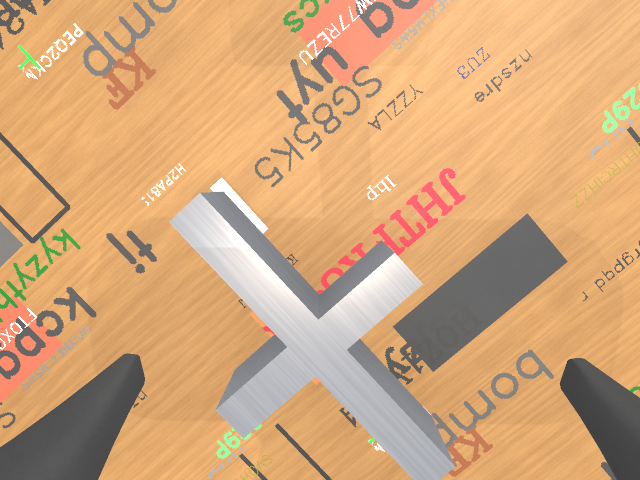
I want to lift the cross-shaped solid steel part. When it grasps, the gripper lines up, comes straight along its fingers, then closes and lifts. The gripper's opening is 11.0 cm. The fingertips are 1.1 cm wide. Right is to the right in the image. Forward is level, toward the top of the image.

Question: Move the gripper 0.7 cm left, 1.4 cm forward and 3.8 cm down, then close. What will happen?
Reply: It slips out of the fingers as they lift.
